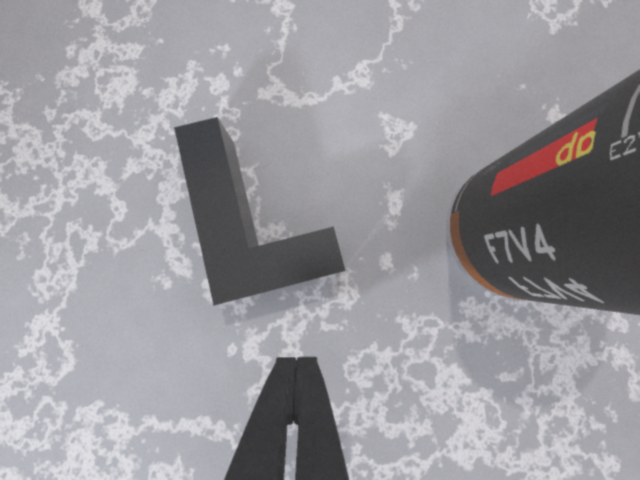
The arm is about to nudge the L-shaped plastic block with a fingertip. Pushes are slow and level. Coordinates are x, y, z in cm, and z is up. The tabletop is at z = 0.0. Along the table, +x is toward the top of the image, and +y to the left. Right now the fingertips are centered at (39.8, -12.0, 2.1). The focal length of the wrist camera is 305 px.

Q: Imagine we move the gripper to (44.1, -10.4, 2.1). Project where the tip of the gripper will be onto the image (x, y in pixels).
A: (263, 264)

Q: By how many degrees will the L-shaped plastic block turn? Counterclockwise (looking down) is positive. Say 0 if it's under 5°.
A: 0
